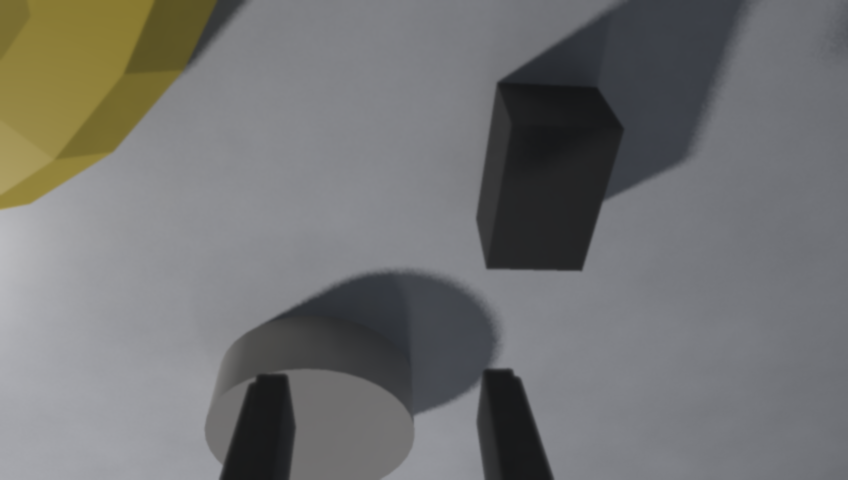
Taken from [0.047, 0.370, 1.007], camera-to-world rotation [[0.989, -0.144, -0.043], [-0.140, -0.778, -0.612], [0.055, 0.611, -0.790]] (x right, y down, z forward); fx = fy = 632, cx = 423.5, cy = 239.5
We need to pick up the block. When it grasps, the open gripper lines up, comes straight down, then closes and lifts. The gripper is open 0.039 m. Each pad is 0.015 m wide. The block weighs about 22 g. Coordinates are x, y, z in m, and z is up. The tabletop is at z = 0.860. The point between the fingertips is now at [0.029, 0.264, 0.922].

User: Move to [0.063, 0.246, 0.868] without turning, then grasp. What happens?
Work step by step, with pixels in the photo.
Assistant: Open fingertips: [443, 273] and [575, 271]
Their height above the table: 0.008 m
Way in: clear.
Between the pads: nothing. They close 0.004 m to the side of it.
Answer: The fingers miss it, and close on air.

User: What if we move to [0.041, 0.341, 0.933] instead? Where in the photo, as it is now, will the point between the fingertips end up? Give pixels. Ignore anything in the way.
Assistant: [375, 57]

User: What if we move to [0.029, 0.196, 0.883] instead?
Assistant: [422, 431]

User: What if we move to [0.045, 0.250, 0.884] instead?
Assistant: [453, 308]

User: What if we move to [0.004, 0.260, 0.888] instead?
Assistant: [290, 313]

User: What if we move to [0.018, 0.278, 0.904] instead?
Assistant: [323, 298]

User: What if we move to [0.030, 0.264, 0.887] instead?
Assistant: [387, 286]
